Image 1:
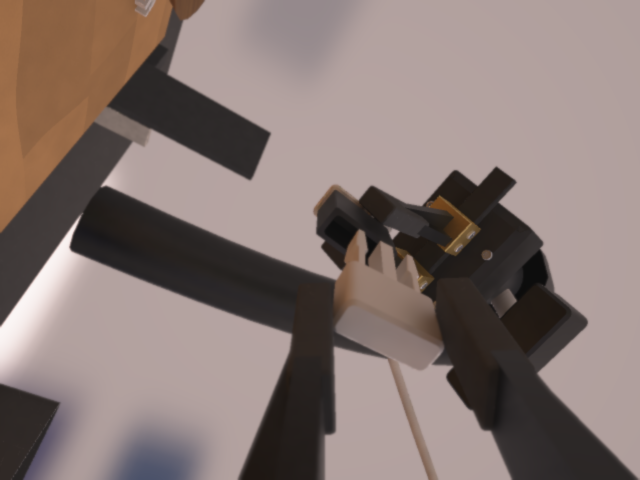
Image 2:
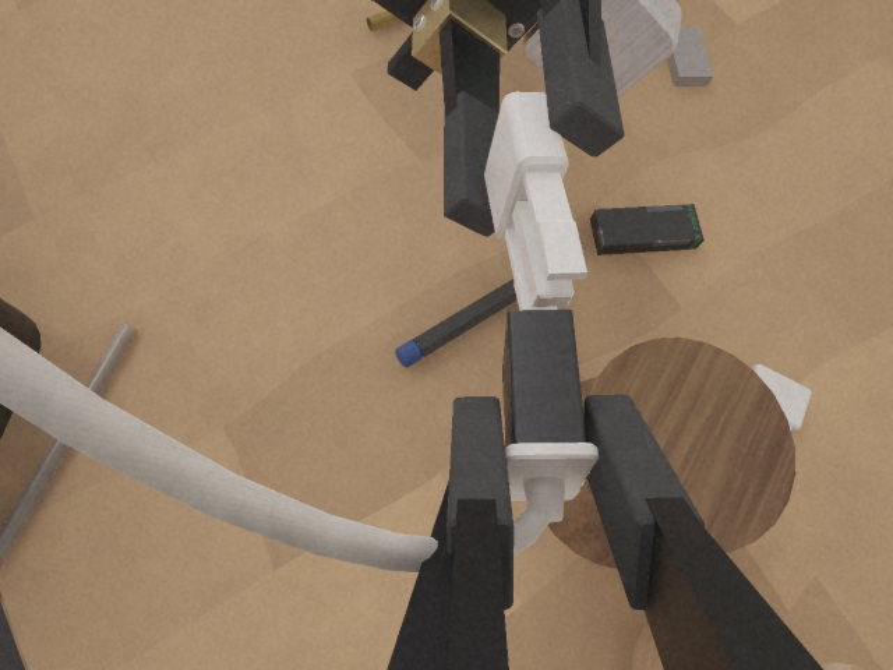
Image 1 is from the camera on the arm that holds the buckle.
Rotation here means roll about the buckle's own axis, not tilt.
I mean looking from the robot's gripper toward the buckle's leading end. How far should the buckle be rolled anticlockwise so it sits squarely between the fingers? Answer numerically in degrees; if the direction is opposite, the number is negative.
30
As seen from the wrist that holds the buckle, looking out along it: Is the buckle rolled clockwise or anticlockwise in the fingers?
clockwise
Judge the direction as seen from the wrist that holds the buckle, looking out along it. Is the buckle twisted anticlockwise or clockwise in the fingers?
clockwise
